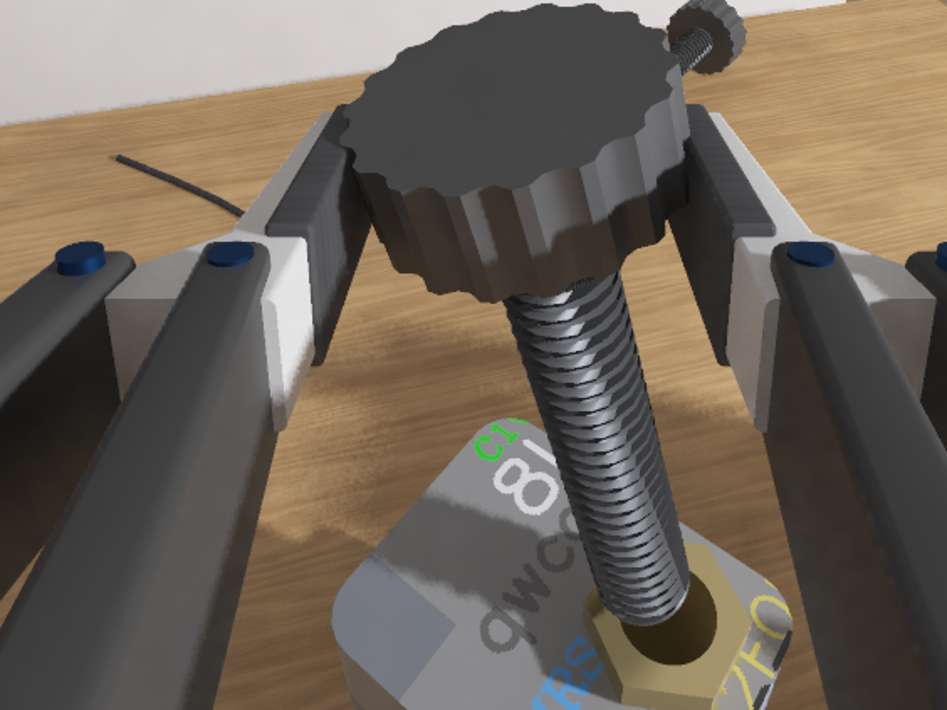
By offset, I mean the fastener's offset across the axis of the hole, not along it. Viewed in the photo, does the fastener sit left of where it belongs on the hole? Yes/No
Yes

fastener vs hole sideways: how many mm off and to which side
6 mm, left

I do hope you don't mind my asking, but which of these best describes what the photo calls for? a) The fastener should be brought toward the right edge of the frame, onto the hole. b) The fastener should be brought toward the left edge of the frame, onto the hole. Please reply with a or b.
a

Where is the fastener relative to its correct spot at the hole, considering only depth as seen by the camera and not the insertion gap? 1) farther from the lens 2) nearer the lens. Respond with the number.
1

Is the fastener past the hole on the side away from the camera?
Yes

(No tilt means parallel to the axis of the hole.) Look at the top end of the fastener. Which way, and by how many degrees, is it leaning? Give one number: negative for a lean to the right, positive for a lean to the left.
+14°

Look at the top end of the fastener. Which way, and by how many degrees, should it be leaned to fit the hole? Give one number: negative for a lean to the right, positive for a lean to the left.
-14°
